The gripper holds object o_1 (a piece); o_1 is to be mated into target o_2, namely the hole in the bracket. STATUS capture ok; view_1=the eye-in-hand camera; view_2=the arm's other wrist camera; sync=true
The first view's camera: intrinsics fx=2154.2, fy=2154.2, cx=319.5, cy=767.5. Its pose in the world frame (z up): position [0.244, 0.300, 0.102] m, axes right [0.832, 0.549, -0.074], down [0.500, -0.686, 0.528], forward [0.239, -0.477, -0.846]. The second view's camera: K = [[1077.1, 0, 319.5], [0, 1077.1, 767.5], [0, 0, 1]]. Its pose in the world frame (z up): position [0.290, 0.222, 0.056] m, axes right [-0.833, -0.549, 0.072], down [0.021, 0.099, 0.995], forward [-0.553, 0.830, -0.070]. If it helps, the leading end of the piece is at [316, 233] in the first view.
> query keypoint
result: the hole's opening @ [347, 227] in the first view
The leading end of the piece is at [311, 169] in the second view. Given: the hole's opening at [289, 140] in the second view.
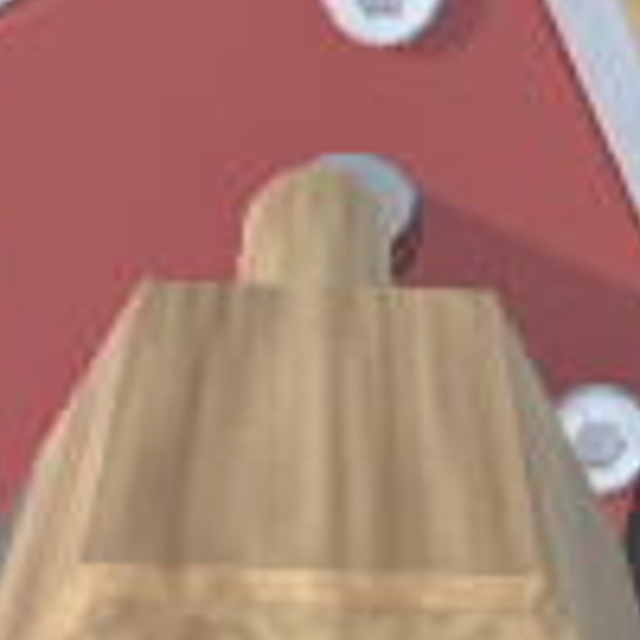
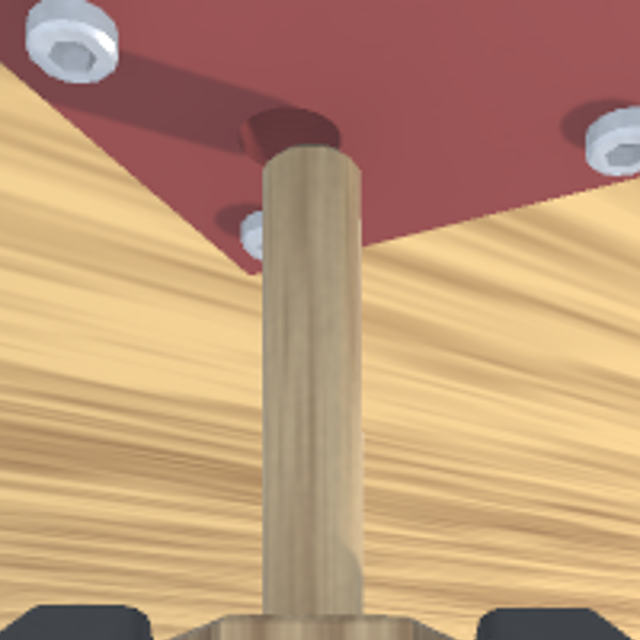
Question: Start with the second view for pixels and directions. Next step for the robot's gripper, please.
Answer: Tilt the piece's tail end 3° away from the viewer, pivoting on its tip. Shift the piece 1 mm to the left. Then push it straight in.
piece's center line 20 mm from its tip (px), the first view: [312, 428]
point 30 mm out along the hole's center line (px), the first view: [361, 508]
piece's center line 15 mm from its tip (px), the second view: [312, 411]
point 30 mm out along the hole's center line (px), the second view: [286, 636]
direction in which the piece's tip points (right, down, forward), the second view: [0.00, -1.00, 0.08]
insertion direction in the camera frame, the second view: [0.00, -1.00, 0.03]
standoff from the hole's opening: 2 mm
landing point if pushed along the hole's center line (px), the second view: [311, 142]
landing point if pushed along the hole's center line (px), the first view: [316, 222]
